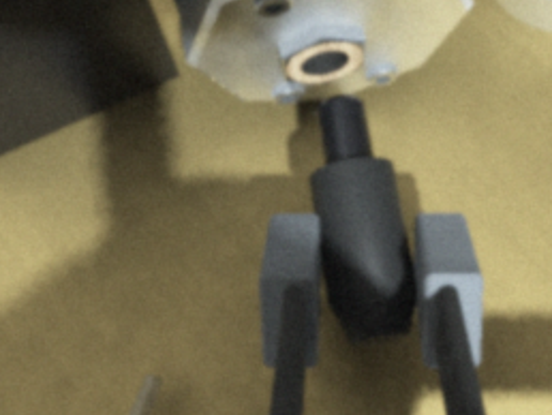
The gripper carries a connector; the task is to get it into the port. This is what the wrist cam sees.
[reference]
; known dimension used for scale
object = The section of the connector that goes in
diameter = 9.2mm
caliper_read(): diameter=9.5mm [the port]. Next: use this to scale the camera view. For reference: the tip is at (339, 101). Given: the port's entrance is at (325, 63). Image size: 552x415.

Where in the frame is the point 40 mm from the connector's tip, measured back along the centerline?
(376, 318)
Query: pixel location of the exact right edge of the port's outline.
(349, 57)
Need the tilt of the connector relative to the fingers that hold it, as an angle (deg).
48 degrees
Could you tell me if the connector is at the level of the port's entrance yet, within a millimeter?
no
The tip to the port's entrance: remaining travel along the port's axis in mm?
7.2 mm
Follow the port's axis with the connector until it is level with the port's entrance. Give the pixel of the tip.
(330, 68)
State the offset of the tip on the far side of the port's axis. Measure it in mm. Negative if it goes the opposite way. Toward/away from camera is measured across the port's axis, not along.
2.5
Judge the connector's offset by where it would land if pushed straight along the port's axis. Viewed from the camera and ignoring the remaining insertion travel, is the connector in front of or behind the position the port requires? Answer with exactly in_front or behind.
behind
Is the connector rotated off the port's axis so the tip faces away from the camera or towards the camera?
towards
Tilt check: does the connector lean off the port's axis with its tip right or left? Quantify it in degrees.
right, 4 degrees
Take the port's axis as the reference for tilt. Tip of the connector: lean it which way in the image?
Left
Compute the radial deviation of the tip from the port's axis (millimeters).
2.6 mm
